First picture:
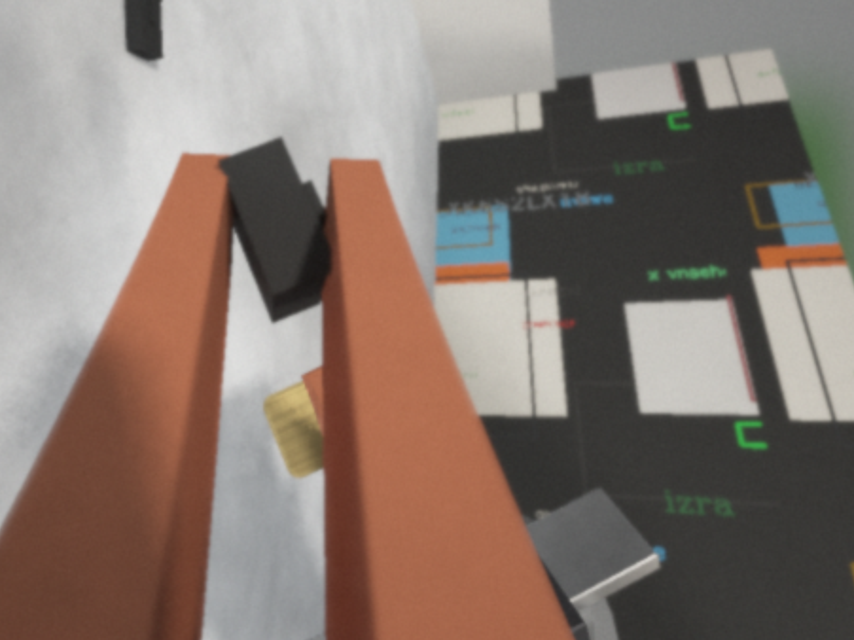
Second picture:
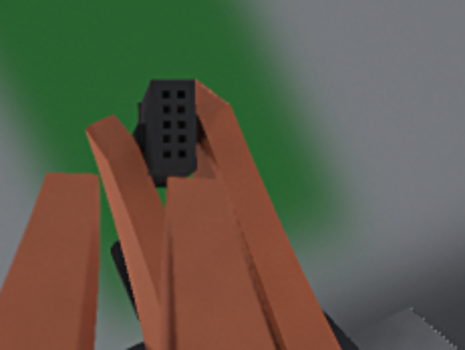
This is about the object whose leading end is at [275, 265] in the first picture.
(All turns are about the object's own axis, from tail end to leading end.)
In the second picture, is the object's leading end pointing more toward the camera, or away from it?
Toward
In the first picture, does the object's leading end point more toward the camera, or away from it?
Away
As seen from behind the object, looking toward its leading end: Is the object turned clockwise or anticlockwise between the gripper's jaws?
Anticlockwise
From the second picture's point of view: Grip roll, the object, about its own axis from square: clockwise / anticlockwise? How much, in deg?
Clockwise, 24.1°
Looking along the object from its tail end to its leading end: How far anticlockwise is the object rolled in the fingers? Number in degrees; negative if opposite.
24.1
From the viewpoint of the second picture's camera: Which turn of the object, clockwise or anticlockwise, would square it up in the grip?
Anticlockwise
